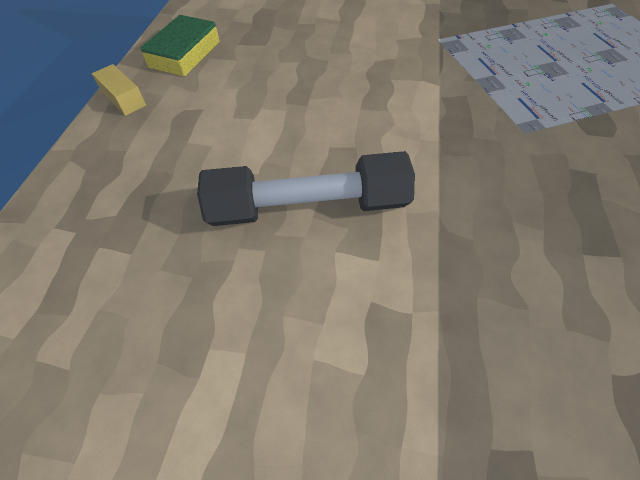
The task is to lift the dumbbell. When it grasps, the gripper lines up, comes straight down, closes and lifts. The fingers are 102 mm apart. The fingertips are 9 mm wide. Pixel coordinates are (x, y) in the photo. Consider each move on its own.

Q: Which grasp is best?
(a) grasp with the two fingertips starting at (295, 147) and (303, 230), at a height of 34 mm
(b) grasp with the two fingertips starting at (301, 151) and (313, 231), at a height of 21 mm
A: (b)

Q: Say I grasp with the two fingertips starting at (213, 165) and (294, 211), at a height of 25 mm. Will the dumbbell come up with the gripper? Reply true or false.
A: false

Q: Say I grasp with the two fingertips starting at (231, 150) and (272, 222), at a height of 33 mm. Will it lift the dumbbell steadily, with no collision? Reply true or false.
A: false

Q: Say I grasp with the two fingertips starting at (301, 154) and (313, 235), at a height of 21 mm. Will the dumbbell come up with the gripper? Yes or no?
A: Yes
